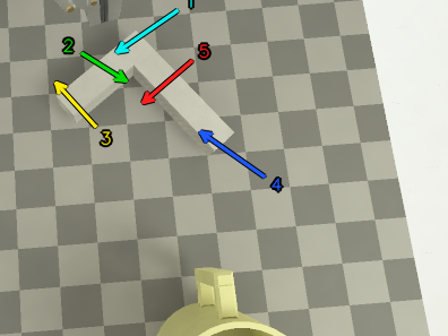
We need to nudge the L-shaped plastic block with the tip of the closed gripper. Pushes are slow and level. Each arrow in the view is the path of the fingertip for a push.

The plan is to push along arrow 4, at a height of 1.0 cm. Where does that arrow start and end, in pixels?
From (263, 176) to (201, 132)

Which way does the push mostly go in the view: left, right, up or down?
left

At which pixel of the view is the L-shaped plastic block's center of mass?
(145, 90)

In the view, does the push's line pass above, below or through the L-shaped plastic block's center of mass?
Through it

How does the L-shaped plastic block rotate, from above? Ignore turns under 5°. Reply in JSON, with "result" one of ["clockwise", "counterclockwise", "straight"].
{"result": "straight"}
